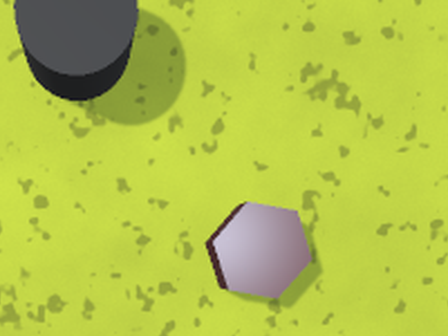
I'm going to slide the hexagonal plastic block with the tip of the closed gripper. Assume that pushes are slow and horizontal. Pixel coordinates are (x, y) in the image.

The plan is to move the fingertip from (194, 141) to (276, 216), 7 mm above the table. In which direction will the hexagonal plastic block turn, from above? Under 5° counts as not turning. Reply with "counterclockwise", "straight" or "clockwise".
clockwise
